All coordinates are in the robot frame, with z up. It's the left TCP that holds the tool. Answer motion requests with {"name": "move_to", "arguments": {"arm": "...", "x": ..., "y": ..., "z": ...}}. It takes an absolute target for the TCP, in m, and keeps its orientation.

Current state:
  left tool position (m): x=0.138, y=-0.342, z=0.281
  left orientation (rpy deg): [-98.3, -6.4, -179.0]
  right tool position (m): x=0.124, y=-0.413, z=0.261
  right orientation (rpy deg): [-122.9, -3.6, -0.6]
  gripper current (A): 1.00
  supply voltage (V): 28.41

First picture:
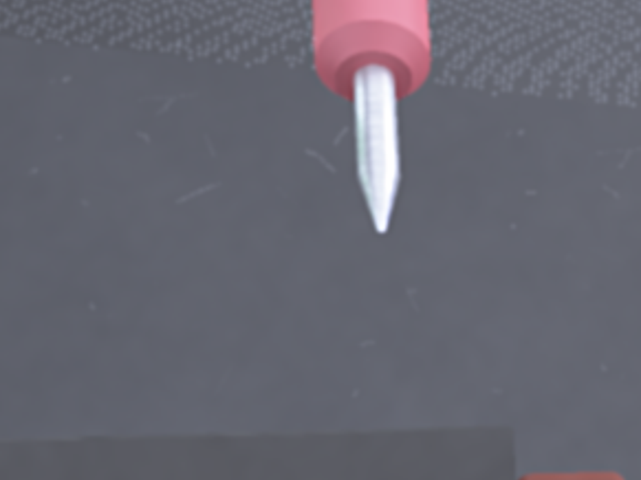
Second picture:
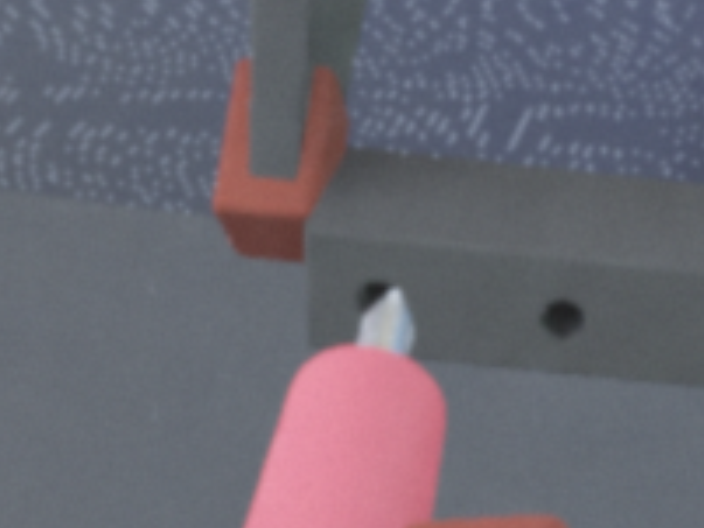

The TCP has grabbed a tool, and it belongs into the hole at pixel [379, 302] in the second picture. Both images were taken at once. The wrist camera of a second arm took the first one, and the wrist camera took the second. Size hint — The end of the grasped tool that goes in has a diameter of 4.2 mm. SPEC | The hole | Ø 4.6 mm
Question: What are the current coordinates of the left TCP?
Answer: x=0.138, y=-0.342, z=0.281
